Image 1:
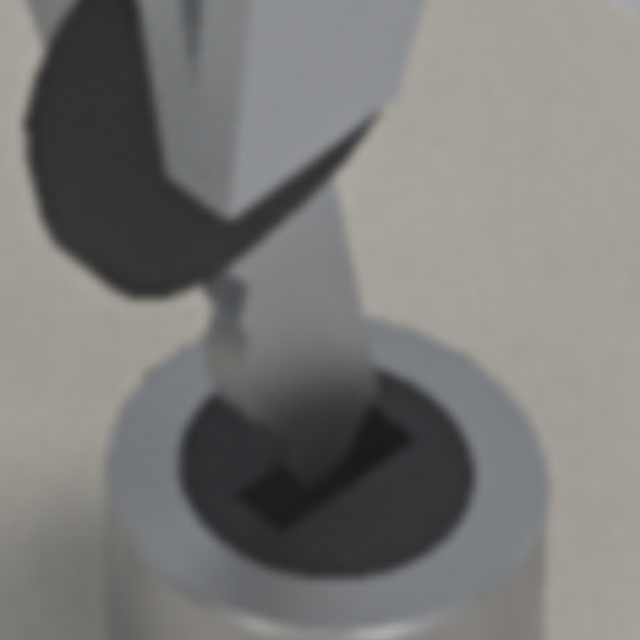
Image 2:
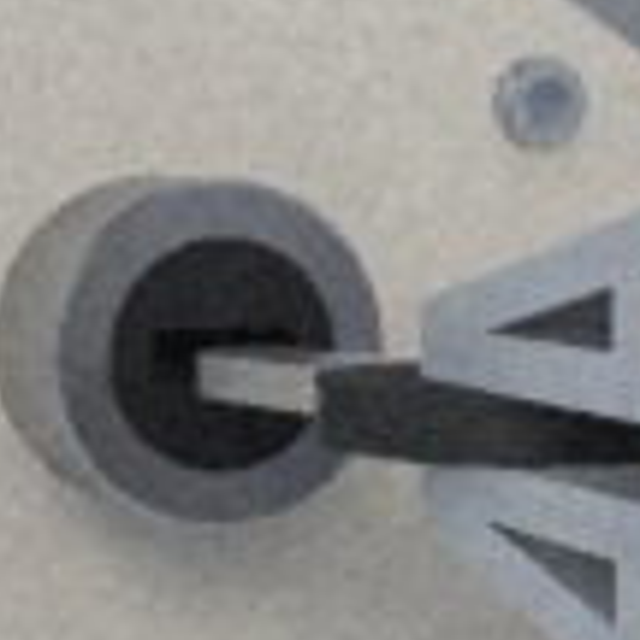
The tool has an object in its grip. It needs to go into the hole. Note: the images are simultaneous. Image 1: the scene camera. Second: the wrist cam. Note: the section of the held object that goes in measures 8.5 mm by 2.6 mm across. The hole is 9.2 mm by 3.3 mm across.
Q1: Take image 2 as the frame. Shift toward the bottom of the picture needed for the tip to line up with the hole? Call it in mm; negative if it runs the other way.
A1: -0.6
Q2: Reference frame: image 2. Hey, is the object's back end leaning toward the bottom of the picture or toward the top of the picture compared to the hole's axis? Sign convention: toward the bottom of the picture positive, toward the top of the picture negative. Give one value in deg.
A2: -2
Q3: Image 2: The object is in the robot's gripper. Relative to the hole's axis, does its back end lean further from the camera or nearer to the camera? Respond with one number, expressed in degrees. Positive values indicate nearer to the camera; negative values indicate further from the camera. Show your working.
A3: If it were straight, the object would be seen about 20° from end-on
It's seen about 30° from end-on
Its back end leans 30 - 20 = 10° further from the camera, so its tip points nearer to the camera
Answer: -10
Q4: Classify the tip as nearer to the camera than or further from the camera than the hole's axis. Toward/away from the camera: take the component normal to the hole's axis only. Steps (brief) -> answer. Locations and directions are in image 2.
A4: Image 2: tip at x=234, y=367, hole at x=223, y=354
Image 1: tip at x=306, y=460, hole at x=325, y=468
Let g be the gap along the axis, d the offset away from image 2's camera, and s the offset downward in image 2
s ≈ 0.6 mm
In image 2 it looks 0.8 mm out along the axis: 0.33 g + 0.94 d = 0.8
In image 1 it looks 0.3 mm out along the axis: 0.67 g - 0.39 d + 0.63 s = 0.3
Solving: g = 0.3 mm, d = 0.7 mm
Answer: Further
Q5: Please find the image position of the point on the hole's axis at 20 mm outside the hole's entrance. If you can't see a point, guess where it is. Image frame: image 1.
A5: x=329, y=180
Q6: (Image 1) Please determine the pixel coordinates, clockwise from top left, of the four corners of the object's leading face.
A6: x=269, y=461, x=305, y=429, x=343, y=458, x=306, y=491
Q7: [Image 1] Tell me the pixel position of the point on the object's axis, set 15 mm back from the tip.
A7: x=265, y=277
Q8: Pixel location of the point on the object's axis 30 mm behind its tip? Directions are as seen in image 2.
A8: x=522, y=407
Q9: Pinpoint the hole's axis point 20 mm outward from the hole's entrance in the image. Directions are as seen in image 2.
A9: x=342, y=380
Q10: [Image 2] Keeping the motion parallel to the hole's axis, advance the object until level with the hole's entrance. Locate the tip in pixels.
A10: x=232, y=366
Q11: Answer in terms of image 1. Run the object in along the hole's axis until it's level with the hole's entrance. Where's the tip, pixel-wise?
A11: x=306, y=465
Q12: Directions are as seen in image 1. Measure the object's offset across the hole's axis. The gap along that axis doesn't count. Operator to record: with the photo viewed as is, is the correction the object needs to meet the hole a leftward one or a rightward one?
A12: Rightward
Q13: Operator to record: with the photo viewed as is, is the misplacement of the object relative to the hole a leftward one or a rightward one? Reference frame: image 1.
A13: Leftward
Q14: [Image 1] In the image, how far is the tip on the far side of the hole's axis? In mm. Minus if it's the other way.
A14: 0.1
